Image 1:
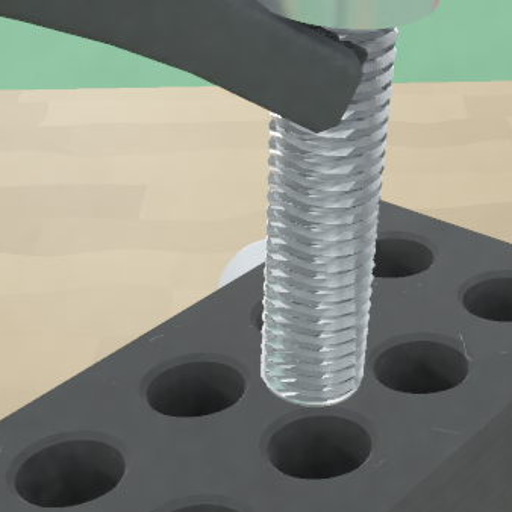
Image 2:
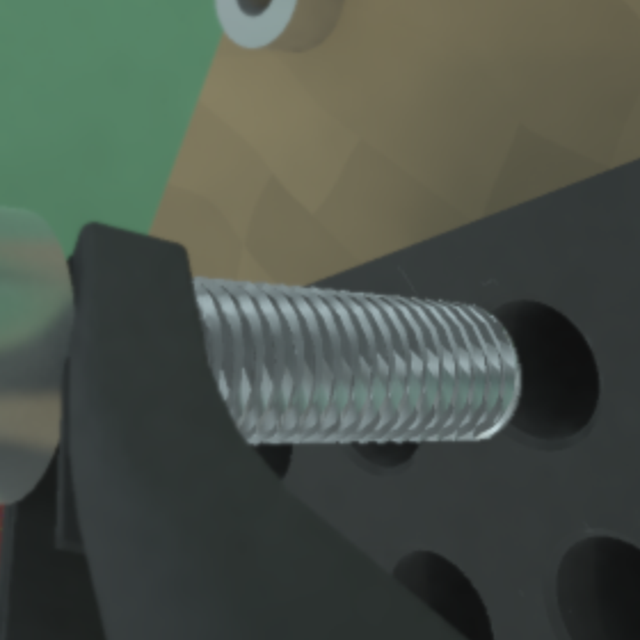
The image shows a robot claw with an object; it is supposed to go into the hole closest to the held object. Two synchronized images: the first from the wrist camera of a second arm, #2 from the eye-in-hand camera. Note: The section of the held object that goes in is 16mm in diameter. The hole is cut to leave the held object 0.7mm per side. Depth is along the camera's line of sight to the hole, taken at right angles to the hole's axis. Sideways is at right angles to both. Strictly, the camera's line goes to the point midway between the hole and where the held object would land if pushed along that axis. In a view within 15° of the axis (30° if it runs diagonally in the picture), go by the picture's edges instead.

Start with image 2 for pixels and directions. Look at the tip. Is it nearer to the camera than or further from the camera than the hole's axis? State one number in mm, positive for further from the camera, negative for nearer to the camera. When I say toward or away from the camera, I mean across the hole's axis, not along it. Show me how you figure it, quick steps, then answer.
Image 2: tip at x=467, y=369, hole at x=529, y=369
Image 1: tip at x=311, y=376, hole at x=319, y=441
Let g be the gap along the axis, d the offset away from image 2's camera, and s the offset downward in image 2
s ≈ -1.4 mm
In image 2 it looks 6.7 mm out along the axis: 0.56 g + 0.83 d + 0.01 s = 6.7
In image 1 it looks 10.2 mm out along the axis: 0.79 g + 0.44 d + 0.43 s = 10.2
Solving: g = 14.7 mm, d = -1.8 mm
Final answer: -1.8

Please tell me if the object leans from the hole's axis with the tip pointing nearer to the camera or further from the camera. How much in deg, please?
Nearer, 1°

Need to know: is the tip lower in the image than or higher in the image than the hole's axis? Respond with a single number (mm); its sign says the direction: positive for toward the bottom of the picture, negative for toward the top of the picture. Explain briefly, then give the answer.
Tip at x=467, y=369, hole at x=529, y=369
Gap along the axis ≈ 14.6 mm
Pushed straight in, it lands at x=536, y=356
Its miss has a component of 11.8 px toward the top of the picture
Scale that way ≈ 8.49 px/mm
Offset = 11.8 / 8.49 = 1.4 mm
Final answer: -1.4
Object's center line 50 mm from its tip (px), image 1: x=332, y=74
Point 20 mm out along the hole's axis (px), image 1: x=310, y=339
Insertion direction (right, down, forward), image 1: [0.00, 0.78, 0.63]
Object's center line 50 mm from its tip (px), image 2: x=115, y=354
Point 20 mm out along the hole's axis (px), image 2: x=432, y=390
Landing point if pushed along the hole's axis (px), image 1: x=318, y=449
